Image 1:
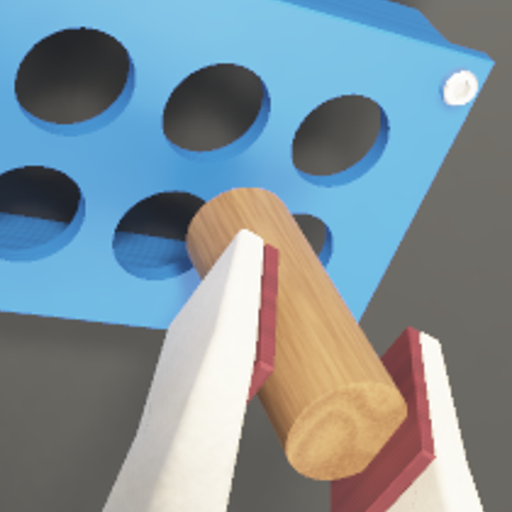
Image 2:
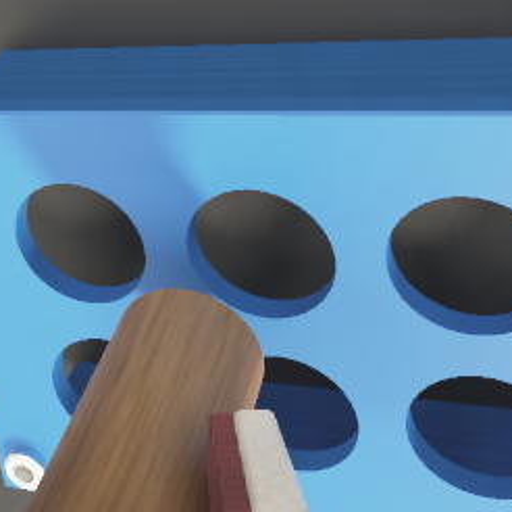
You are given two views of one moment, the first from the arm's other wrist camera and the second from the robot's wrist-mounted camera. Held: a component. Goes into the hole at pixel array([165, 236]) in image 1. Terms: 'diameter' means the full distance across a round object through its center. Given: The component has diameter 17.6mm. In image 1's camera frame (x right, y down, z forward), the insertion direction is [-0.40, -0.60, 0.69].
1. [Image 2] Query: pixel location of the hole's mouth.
[259, 255]
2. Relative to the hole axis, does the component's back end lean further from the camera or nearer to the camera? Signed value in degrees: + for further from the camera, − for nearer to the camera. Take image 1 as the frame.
-1
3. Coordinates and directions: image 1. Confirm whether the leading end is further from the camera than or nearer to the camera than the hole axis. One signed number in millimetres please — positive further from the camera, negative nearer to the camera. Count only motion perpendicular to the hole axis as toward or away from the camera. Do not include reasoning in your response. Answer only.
-0.3
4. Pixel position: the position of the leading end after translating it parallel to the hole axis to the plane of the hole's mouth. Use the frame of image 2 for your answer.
[210, 305]
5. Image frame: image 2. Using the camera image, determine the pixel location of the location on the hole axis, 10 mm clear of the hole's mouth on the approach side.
[237, 307]
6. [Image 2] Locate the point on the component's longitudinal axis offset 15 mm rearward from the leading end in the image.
[152, 444]
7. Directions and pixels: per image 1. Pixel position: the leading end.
[239, 233]
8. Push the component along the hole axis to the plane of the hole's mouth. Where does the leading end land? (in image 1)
[221, 204]
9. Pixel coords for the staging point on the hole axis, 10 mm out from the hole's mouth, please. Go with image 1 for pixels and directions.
[183, 271]
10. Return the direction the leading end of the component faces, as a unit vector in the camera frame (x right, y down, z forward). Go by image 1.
[-0.37, -0.60, 0.71]
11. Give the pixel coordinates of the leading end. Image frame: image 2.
[189, 351]
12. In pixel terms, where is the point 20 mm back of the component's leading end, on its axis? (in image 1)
[279, 307]
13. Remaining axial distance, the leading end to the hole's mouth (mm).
8.7 mm
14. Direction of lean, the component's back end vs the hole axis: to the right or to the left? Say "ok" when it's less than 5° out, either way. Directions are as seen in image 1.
ok
